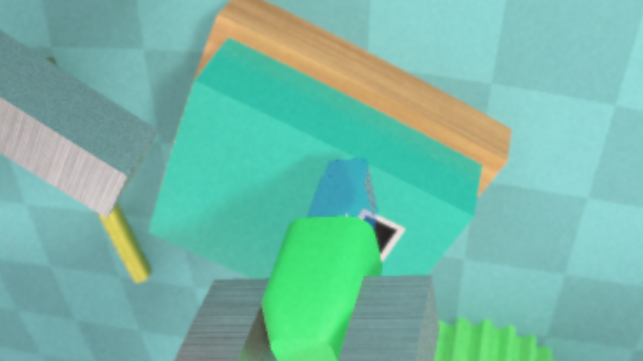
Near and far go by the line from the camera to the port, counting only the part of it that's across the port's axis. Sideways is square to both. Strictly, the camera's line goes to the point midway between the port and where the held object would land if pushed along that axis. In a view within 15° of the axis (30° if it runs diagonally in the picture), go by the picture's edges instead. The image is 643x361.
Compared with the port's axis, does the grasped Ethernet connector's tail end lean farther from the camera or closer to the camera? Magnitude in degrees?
farther, 1.0°
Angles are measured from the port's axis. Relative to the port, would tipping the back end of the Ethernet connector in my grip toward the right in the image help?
No
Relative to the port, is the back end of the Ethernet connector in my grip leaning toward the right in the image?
Yes
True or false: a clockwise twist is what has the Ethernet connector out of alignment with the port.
False
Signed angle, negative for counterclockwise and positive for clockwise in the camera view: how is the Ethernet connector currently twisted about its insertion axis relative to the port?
-35.2°
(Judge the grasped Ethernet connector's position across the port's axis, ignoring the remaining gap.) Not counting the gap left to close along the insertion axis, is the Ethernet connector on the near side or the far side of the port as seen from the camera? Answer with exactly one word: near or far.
near
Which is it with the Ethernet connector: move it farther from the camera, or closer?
Move it farther from the camera, 19 mm.
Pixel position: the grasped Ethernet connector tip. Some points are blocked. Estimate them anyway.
(354, 184)
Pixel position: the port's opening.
(369, 240)
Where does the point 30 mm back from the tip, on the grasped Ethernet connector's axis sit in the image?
(315, 320)
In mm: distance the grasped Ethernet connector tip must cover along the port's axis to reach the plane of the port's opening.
7 mm
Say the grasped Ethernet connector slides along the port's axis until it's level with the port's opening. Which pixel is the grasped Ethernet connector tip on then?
(363, 161)
